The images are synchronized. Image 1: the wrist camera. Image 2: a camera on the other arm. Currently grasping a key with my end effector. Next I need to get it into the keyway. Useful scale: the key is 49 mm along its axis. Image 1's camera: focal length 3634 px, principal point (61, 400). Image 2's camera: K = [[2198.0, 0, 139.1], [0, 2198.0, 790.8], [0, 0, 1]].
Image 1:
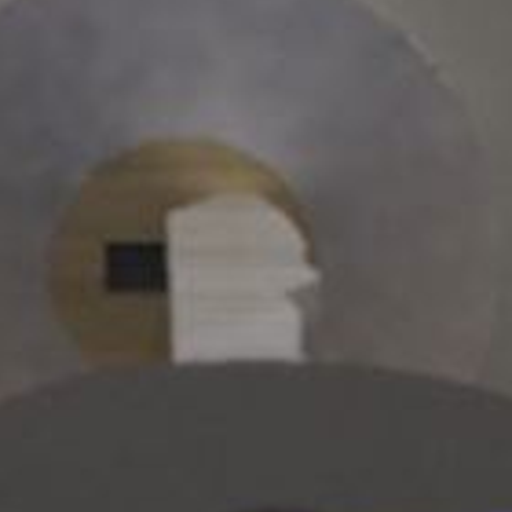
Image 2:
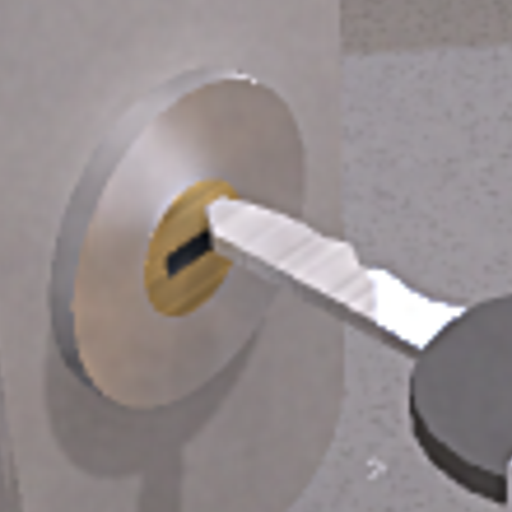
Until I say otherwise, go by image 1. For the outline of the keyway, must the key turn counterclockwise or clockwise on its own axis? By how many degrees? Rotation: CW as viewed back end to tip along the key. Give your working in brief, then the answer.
Across its tip, its midline runs from (216, 215) to (258, 215)
Matched to the keyway, that would run from (216, 215) to (258, 215)
So it's rolled about 0°
Final answer: 0°
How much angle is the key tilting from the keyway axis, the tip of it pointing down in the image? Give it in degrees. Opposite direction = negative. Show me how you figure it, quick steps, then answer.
Tip at (237, 215)
30 mm back along its center line: (261, 430)
If it were straight, that would be at (274, 400)
The difference has a component of 30.0 px down in the image
At about 25.51 px/mm, that's 30.0 / 25.51 = 1.2 mm
Its back end leans asin(1.2 / 30) = 2° that way, so its tip points up in the image
Final answer: -2
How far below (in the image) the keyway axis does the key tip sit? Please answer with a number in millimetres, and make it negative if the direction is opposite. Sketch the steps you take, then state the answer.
Tip at (237, 215), keyway at (181, 268)
Gap along the axis ≈ 0.2 mm
Pushed straight in, it lands at (236, 214)
Its miss has a component of 53.5 px up in the image
Scale that way ≈ 21.31 px/mm
Offset = 53.5 / 21.31 = 2.5 mm
Final answer: -2.5
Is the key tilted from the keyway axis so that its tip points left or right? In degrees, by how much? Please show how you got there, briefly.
Tip at (237, 215)
30 mm back along its center line: (261, 430)
If it were straight, that would be at (274, 400)
The difference has a component of 11.6 px left
At about 26.6 px/mm, that's 11.6 / 26.6 = 0.4 mm
Its back end leans asin(0.4 / 30) = 1° that way, so its tip points right
Final answer: 1° right
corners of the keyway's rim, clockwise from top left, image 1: (104, 241), (259, 241), (258, 294), (104, 294)
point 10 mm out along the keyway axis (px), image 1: (188, 325)
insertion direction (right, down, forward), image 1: [0.00, -0.28, 0.96]
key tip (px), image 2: (213, 211)
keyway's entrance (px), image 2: (194, 248)
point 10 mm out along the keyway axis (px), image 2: (281, 291)
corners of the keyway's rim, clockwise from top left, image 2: (164, 255), (220, 217), (222, 241), (166, 280)
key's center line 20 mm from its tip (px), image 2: (392, 306)
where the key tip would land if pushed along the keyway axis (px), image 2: (212, 210)
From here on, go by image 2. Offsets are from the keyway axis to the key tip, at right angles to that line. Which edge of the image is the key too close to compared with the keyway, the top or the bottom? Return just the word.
top
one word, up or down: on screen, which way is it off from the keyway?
up
